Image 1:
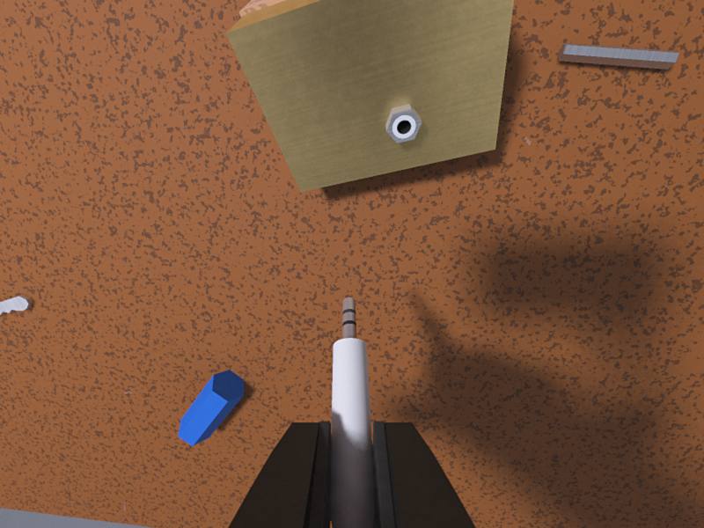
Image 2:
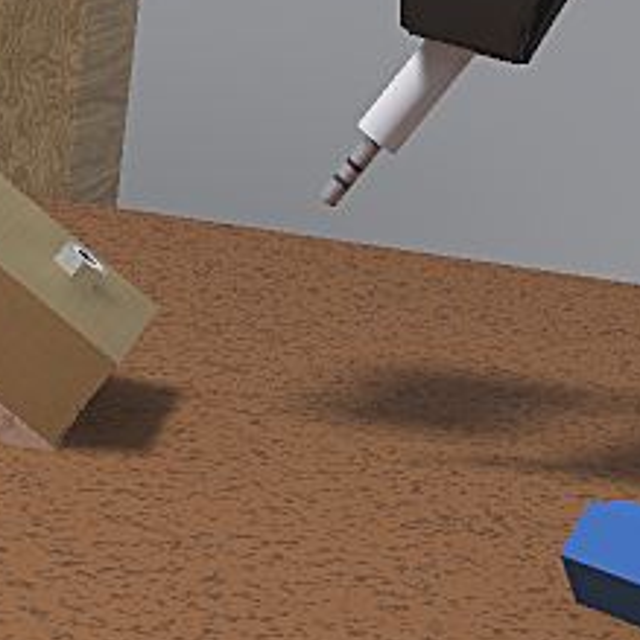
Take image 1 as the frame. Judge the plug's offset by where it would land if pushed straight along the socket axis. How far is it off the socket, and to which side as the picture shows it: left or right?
19.4 mm to the left

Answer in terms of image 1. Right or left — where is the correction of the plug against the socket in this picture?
Right

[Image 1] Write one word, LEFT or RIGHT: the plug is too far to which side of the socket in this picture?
LEFT

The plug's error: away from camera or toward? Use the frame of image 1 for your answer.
Away from the camera.

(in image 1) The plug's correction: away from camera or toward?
Toward the camera.

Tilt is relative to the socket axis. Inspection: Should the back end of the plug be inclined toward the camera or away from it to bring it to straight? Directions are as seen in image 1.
The back end should be inclined 2° away from the camera.

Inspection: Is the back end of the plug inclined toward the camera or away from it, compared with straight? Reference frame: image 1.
The back end is inclined 2° toward the camera.
